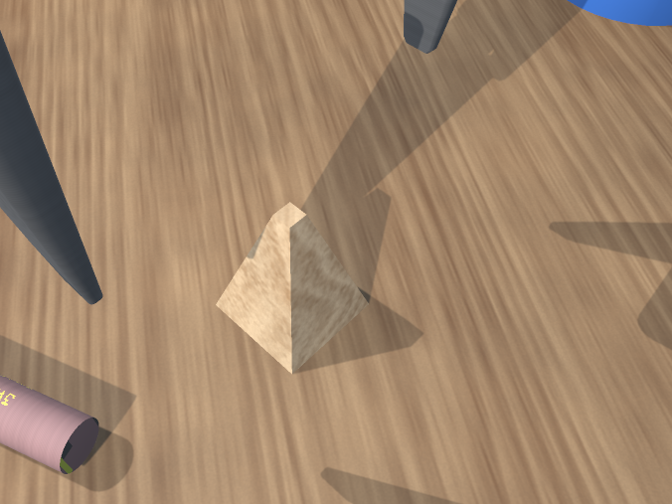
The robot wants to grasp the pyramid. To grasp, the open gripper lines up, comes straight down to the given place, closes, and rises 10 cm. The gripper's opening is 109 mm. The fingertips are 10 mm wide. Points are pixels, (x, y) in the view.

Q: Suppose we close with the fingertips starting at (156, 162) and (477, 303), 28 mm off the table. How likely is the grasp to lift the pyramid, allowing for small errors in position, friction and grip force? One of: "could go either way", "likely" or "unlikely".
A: could go either way
